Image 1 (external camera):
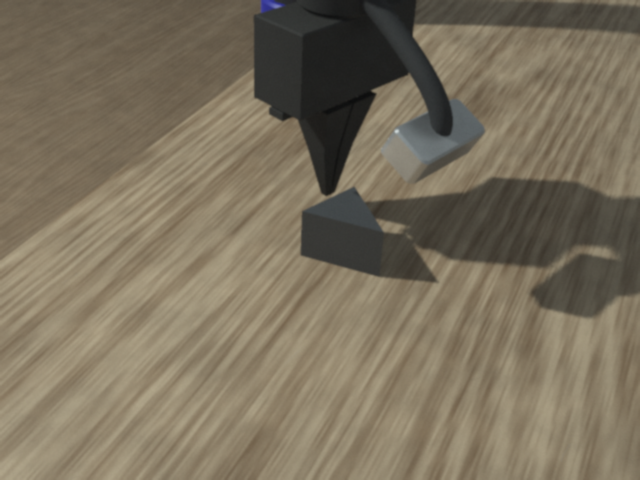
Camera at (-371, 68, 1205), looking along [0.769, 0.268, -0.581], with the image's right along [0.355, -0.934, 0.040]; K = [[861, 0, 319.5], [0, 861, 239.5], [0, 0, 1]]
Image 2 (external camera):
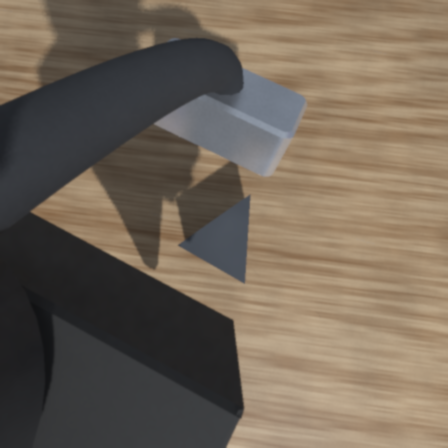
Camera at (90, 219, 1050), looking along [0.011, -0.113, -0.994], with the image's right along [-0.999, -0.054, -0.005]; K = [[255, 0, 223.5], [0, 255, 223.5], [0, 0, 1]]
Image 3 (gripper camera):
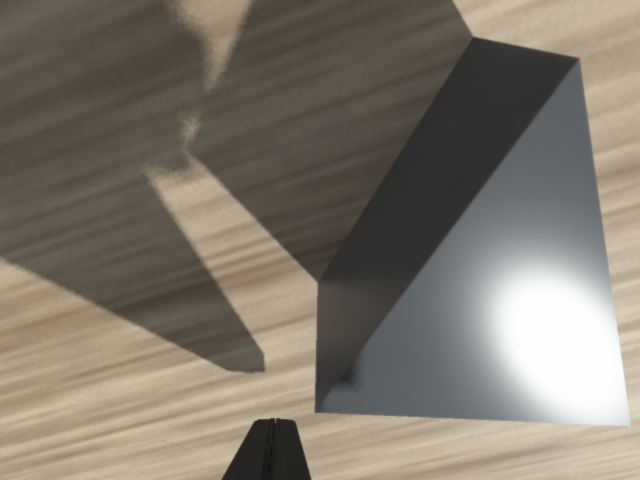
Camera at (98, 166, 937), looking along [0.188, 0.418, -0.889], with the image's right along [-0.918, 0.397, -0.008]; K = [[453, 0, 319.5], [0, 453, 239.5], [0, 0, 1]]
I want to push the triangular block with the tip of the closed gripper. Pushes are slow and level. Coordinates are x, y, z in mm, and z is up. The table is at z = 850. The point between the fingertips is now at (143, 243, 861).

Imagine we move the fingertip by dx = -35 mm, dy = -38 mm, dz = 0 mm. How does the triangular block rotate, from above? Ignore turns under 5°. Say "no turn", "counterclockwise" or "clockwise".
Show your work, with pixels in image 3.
The push goes from (275, 425) to (352, 244).
In image 3, it goes mostly up.
The center of mass is at (463, 262). Projected to the push's height, it's at (452, 242).
The push's line passes left of the center of mass.
Pushing up, left of the center of mass, turns it clockwise.
Answer: clockwise

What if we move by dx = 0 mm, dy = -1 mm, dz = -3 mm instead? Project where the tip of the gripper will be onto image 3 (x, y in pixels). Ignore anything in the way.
(274, 411)
